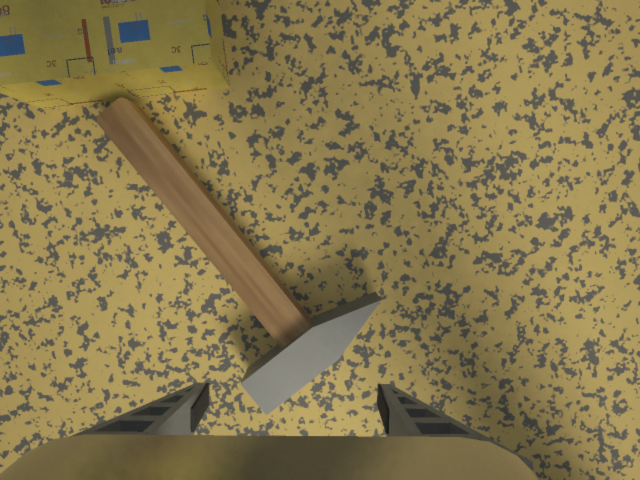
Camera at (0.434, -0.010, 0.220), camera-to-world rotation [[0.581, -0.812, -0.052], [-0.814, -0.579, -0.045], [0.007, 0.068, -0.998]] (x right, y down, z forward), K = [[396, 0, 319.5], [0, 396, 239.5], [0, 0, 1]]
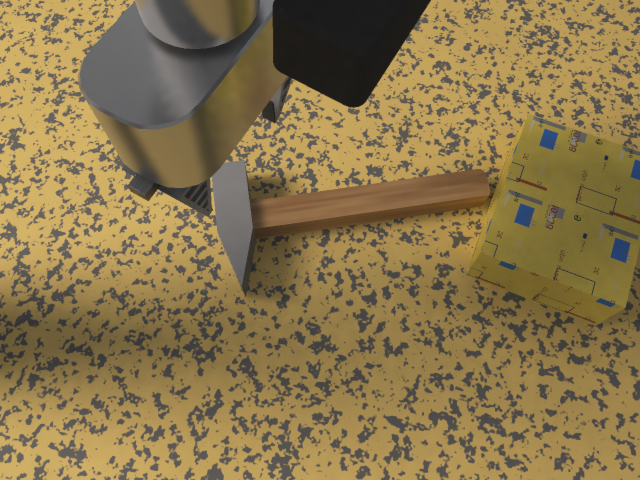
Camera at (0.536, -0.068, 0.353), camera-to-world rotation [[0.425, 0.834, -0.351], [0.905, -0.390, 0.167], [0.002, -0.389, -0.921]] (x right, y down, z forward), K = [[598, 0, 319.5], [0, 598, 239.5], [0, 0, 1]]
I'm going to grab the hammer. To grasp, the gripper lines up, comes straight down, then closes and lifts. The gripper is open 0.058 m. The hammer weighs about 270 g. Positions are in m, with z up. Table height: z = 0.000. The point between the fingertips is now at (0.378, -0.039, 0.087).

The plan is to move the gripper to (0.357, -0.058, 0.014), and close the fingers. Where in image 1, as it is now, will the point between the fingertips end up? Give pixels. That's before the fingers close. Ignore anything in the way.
(308, 382)

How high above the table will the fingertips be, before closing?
0.014 m

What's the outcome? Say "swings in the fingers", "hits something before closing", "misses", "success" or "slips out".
hits something before closing

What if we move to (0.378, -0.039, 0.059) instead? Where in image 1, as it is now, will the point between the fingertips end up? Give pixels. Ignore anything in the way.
(297, 363)

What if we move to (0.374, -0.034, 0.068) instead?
(277, 372)
